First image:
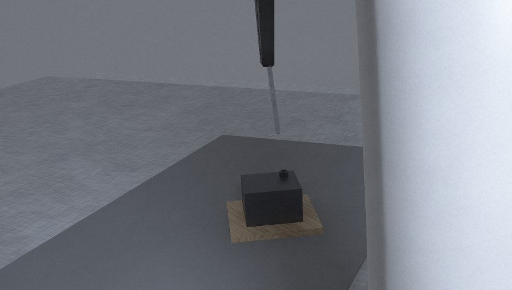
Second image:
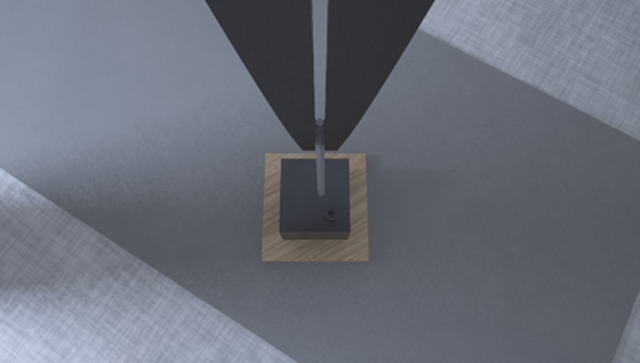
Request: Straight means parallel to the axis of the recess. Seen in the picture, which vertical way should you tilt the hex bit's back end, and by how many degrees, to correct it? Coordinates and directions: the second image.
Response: Down, 5°
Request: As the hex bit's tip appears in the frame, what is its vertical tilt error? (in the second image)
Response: Tip tilted down
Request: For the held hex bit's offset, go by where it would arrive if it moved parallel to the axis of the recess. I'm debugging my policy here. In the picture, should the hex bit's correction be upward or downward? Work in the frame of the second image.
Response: Downward
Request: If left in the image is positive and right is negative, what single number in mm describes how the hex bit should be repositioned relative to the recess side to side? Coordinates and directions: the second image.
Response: -6.6 mm
